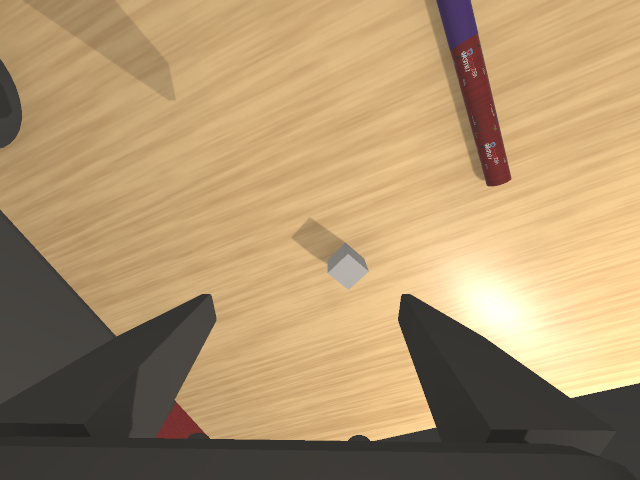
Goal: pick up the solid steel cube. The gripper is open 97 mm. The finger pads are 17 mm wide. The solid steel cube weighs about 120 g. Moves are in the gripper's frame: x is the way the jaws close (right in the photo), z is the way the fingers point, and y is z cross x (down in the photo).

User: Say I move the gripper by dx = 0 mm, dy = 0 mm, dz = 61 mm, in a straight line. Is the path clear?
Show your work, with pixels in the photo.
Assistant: Path of the gripper's tip: (306, 306) to (311, 256)
Height above the table: 98 mm to 37 mm
Nothing is in the way.
Answer: Yes

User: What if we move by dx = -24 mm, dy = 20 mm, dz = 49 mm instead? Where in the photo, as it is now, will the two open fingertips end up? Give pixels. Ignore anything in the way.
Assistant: (215, 287) and (344, 287)

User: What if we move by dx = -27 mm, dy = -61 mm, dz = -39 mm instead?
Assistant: (15, 214) and (368, 212)

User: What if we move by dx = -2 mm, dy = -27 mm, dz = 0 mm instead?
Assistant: (199, 260) and (400, 259)

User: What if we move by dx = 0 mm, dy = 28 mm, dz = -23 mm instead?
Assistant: (203, 385) and (407, 386)

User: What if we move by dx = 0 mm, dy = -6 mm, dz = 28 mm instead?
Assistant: (231, 270) and (387, 270)

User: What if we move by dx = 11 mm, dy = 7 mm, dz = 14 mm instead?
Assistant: (245, 301) and (409, 301)

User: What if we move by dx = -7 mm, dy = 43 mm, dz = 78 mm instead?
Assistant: (253, 291) and (360, 291)
